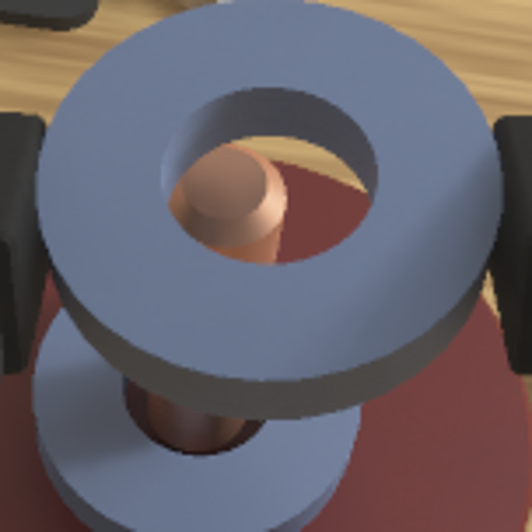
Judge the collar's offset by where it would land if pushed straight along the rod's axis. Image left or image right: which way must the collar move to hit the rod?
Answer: Image left
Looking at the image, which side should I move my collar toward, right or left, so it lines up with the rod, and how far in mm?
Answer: Left, 4.7 mm
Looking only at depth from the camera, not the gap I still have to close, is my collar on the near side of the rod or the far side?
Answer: It's on the near side.
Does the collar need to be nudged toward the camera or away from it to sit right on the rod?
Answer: Away from it
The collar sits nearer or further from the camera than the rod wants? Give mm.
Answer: Nearer, 9.6 mm.
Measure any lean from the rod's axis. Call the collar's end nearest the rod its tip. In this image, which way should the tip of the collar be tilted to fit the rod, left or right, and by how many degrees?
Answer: Left, 5 degrees
